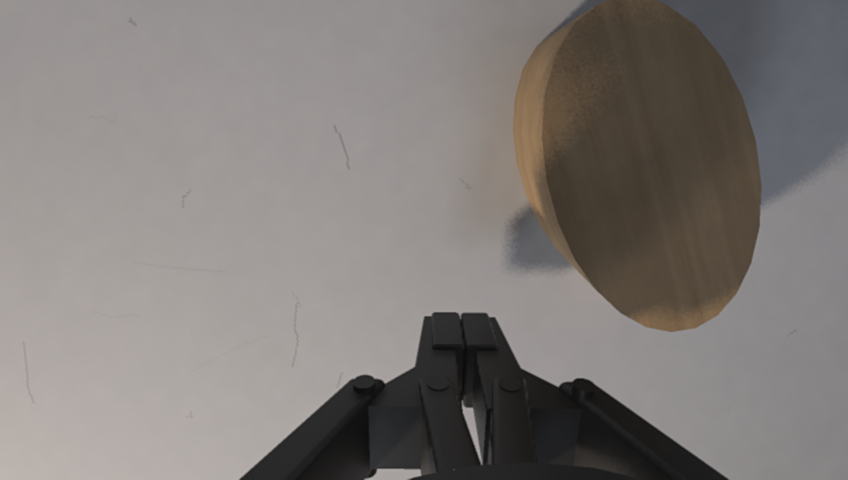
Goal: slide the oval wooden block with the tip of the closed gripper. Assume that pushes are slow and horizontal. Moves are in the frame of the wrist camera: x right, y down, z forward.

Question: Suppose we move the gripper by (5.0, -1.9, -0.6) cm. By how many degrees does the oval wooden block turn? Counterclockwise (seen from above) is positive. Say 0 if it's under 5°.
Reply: 28

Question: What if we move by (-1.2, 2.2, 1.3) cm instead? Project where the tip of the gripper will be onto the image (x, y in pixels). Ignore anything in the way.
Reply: (417, 399)

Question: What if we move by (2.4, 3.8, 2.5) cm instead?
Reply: (520, 431)
